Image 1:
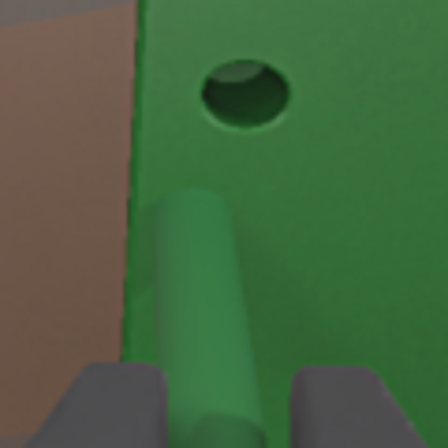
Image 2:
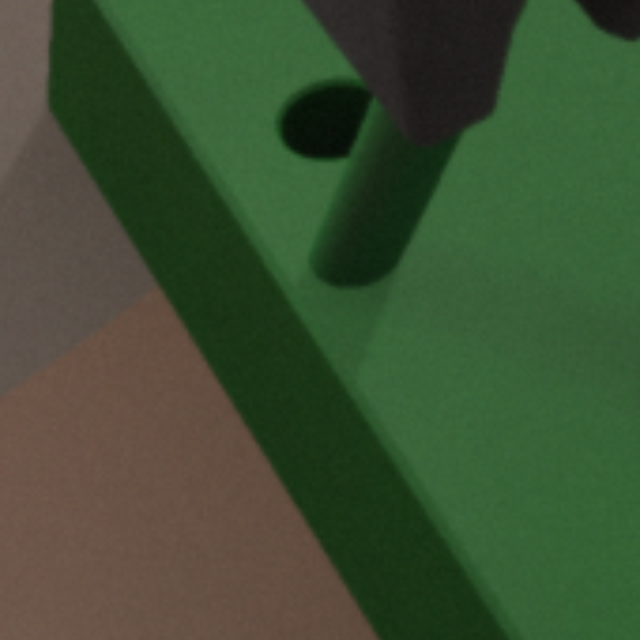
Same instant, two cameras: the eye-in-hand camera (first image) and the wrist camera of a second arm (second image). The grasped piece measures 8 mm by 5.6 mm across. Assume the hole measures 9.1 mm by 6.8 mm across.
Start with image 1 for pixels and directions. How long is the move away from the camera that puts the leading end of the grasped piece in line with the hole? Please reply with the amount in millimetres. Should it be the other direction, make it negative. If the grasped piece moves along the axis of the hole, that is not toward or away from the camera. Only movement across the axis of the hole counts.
-10.0

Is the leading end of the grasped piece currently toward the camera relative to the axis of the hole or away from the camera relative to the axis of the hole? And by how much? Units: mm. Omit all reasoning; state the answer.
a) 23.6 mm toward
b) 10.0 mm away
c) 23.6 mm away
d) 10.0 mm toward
b

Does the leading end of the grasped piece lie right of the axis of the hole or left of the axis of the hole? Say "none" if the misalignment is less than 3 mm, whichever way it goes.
Left

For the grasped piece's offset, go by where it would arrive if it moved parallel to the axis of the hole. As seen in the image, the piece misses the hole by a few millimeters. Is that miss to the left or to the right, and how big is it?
To the left, 8.2 mm

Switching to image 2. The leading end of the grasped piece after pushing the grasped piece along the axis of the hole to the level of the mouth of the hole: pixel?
x=355, y=257

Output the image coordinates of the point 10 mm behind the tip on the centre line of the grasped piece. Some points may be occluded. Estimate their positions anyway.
x=382, y=196

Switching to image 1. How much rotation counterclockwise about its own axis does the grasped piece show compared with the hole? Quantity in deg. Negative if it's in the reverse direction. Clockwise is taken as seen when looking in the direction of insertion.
2

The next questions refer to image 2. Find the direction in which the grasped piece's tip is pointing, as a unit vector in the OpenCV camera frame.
[-0.06, 0.44, 0.90]

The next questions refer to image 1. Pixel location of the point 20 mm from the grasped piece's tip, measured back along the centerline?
x=201, y=322

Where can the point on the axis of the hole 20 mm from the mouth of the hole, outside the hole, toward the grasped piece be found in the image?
x=267, y=155

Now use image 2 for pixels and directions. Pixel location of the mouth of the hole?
x=335, y=119

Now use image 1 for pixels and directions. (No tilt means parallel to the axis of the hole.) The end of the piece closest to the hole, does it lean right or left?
It leans right.

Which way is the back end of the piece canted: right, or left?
It's canted left.

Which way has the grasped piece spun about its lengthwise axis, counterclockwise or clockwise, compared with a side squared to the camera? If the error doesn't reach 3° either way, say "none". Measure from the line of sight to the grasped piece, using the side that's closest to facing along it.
Clockwise

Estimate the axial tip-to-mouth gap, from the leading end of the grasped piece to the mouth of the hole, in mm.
0.5 mm

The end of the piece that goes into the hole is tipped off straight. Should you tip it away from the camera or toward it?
away

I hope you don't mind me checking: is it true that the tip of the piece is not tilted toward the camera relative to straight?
No

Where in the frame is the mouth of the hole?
x=245, y=96

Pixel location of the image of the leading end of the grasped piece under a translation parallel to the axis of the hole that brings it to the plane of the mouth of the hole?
x=191, y=210

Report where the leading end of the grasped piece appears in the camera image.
x=191, y=211

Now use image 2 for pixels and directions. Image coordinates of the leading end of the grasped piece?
x=356, y=253
